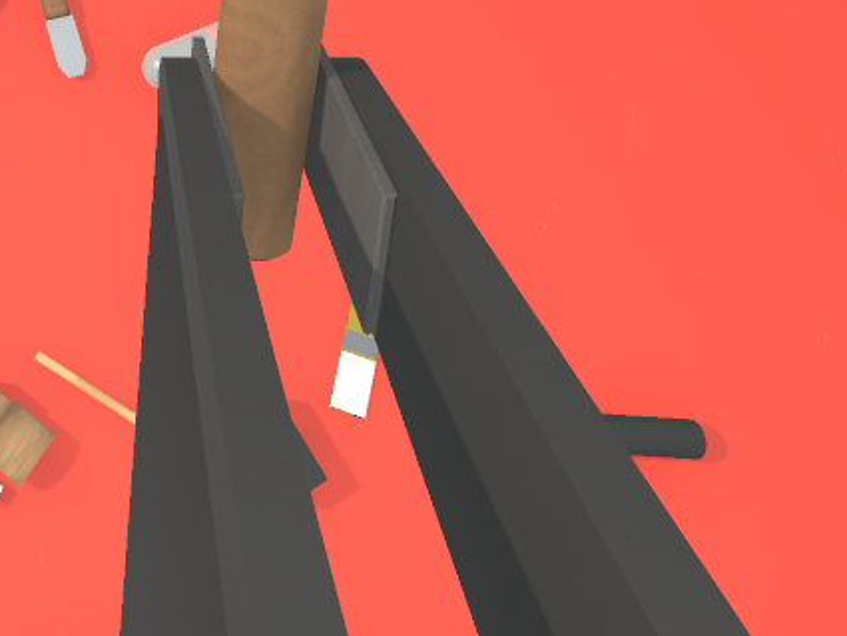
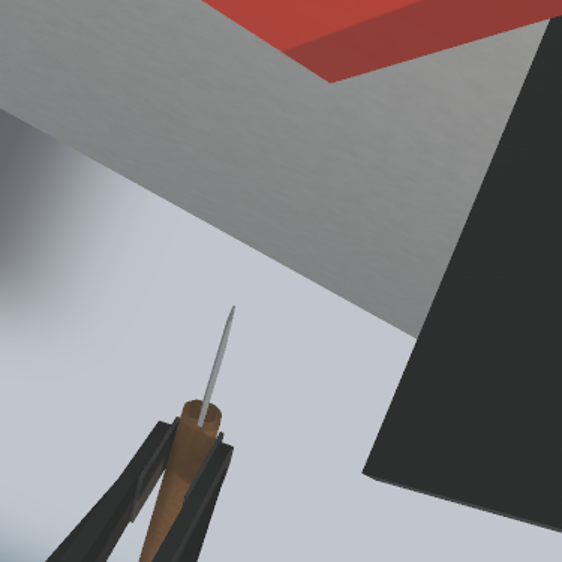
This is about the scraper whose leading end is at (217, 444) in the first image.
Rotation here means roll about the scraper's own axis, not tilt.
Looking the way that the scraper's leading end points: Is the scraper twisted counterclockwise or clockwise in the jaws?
clockwise

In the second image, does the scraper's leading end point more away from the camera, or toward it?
toward

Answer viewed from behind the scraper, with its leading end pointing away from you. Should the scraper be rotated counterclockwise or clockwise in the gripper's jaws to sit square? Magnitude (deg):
counterclockwise, 11°

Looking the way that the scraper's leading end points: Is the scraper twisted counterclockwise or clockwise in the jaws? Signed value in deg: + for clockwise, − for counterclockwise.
11

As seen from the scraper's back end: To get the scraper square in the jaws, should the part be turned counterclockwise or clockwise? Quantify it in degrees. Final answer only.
counterclockwise, 11°
